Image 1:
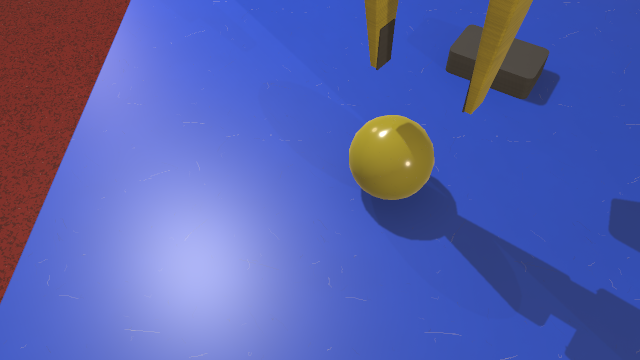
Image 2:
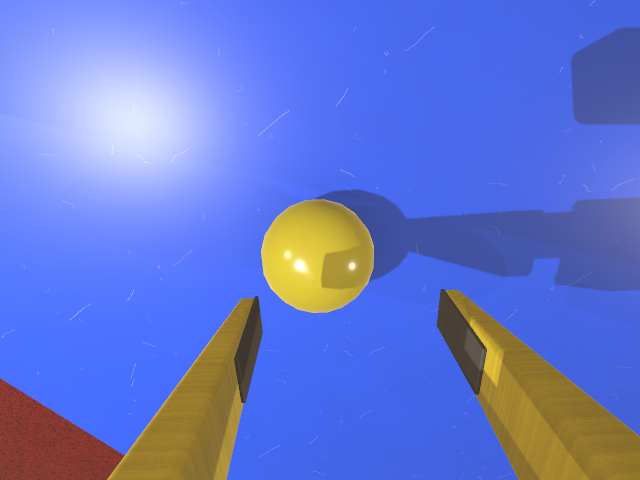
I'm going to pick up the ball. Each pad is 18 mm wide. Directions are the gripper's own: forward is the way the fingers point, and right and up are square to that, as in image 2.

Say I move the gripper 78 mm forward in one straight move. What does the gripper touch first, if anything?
The ball

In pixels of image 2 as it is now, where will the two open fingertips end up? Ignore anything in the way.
(280, 243) and (395, 238)

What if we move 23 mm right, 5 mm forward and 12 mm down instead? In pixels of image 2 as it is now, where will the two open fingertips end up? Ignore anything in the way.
(317, 328) and (484, 321)

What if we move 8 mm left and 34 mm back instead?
(218, 377) and (449, 368)
